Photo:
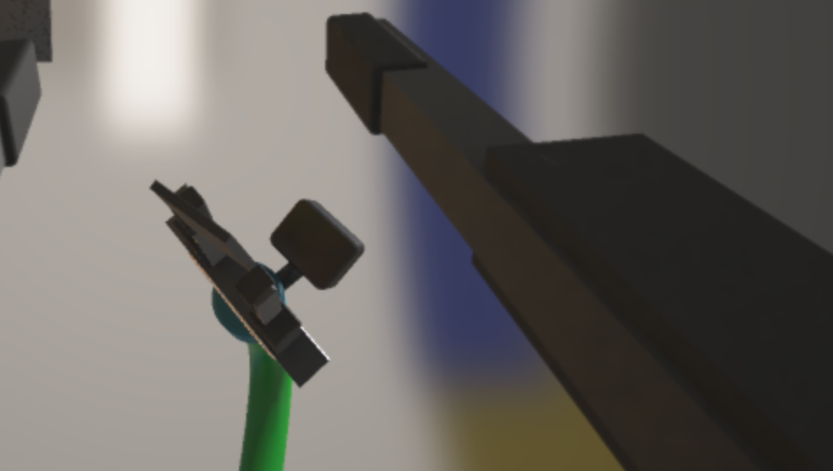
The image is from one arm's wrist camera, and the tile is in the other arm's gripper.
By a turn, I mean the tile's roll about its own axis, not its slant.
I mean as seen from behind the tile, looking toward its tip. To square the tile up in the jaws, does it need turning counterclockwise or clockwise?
Counterclockwise
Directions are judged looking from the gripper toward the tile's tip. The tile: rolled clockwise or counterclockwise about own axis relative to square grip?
Clockwise
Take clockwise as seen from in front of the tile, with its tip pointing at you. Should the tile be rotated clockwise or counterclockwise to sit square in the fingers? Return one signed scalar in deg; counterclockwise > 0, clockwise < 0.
-13
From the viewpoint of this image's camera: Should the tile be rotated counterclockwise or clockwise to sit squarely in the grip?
Clockwise
